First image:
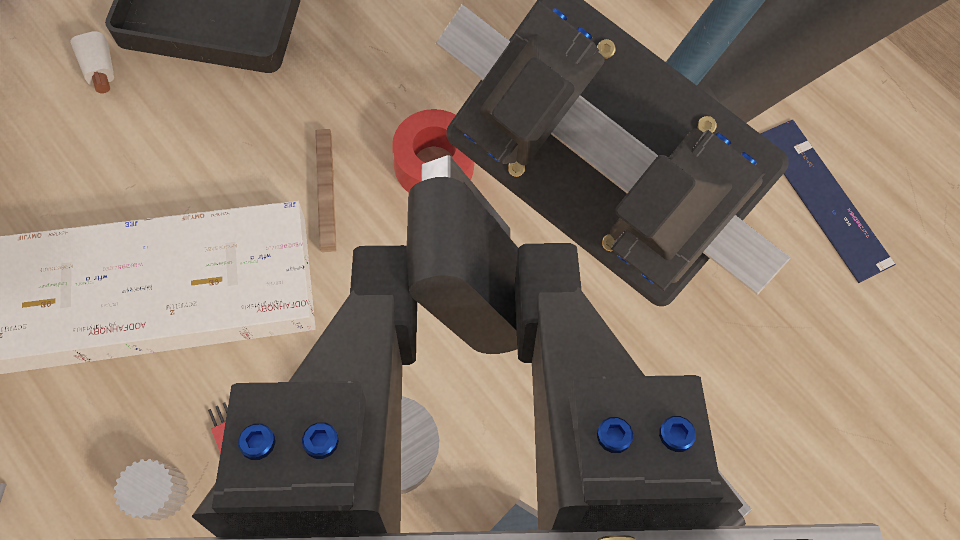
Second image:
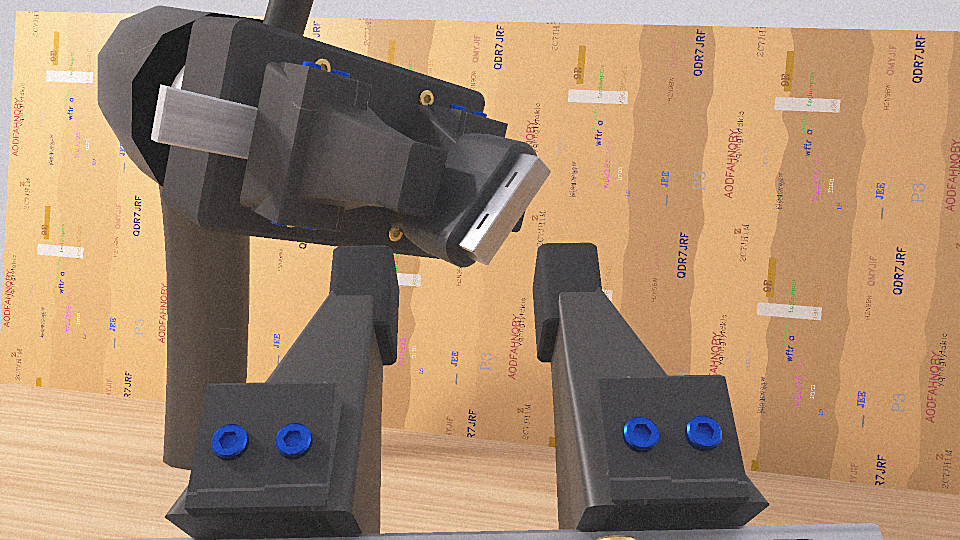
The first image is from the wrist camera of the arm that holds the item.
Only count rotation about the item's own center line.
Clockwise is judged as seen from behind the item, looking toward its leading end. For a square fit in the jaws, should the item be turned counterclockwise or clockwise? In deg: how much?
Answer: clockwise, 27°

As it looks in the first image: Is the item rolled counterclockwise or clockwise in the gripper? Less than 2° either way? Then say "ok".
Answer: counterclockwise
